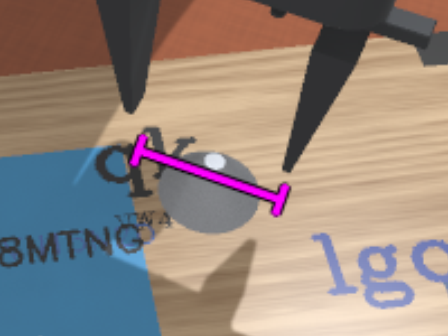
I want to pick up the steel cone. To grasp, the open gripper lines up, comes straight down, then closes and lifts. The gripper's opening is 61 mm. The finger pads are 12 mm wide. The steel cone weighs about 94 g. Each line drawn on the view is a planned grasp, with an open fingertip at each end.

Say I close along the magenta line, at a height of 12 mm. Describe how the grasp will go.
It slips out of the fingers as they lift.
